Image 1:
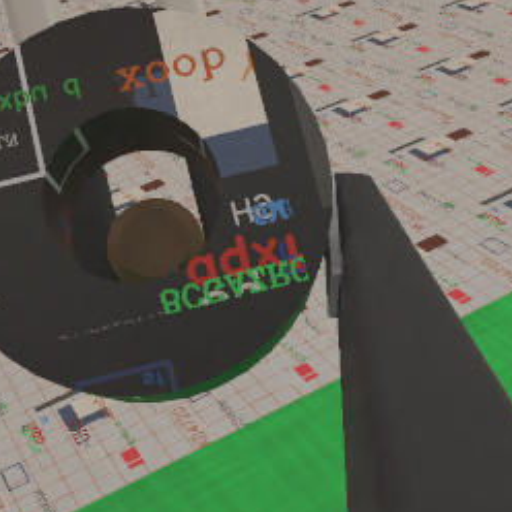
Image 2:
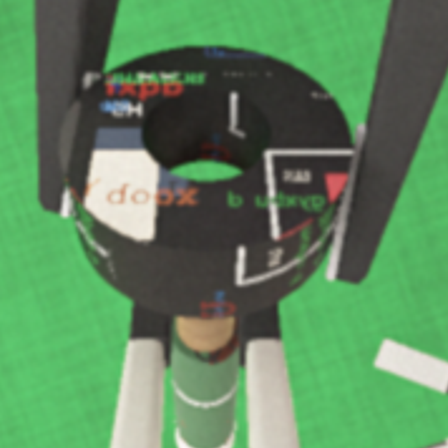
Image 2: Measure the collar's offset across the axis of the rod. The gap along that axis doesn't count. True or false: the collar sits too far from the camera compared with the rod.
False
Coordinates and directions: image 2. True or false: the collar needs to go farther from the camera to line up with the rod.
True
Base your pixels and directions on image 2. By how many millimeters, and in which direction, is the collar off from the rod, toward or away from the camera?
1.9 mm toward the camera
